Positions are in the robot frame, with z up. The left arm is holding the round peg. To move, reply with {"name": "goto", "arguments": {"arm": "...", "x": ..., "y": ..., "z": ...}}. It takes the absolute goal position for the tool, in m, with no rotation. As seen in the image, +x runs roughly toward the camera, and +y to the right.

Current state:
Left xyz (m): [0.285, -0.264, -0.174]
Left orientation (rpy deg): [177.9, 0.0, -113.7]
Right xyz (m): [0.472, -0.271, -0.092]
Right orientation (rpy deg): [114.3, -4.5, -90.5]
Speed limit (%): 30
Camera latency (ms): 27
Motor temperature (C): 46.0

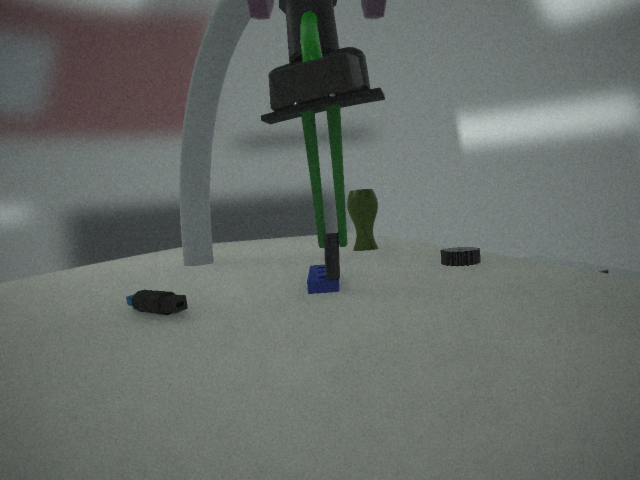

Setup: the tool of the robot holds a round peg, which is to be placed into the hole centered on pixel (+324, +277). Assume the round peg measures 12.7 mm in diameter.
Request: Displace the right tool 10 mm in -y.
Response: {"name": "goto", "arguments": {"arm": "right", "x": 0.472, "y": -0.281, "z": -0.092}}

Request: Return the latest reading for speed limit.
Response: 30%
